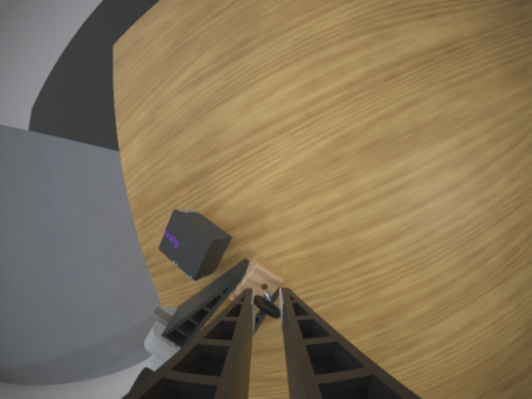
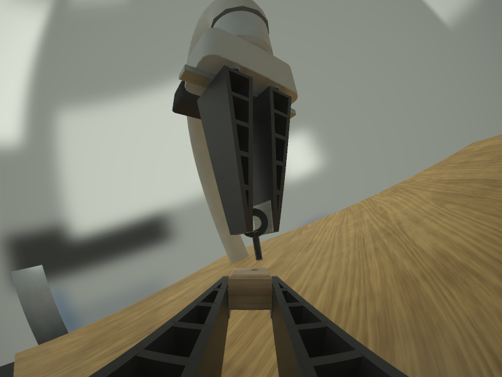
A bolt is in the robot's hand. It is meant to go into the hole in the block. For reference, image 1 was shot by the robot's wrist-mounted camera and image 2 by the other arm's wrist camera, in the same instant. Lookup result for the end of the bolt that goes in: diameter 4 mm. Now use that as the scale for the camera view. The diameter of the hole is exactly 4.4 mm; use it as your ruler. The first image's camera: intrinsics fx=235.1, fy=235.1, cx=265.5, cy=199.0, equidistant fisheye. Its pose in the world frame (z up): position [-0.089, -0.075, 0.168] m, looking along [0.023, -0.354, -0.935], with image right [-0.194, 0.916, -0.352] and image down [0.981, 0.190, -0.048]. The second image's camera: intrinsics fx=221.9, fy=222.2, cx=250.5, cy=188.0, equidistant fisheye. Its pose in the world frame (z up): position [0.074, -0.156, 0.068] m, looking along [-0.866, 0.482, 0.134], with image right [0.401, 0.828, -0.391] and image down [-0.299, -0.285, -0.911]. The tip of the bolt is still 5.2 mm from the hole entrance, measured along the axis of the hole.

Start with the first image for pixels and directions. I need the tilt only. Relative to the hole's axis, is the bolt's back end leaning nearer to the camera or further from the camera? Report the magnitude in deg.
Nearer, 15 deg
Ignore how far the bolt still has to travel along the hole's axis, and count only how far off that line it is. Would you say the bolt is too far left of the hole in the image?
No
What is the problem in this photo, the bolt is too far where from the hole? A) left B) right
B
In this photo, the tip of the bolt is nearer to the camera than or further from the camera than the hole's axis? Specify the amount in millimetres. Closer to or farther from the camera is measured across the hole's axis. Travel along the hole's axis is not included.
Further, 2.0 mm
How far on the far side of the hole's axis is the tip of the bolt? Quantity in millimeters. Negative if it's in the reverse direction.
+2.0
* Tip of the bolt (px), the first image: (267, 294)
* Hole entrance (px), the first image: (264, 287)
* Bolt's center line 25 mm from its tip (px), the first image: (267, 309)
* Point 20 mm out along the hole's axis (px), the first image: (264, 305)
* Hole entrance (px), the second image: (254, 269)
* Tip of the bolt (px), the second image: (259, 260)
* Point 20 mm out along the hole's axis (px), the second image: (254, 232)
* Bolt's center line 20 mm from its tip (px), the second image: (253, 224)
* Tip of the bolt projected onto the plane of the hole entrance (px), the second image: (259, 270)
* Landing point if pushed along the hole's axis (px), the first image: (267, 290)
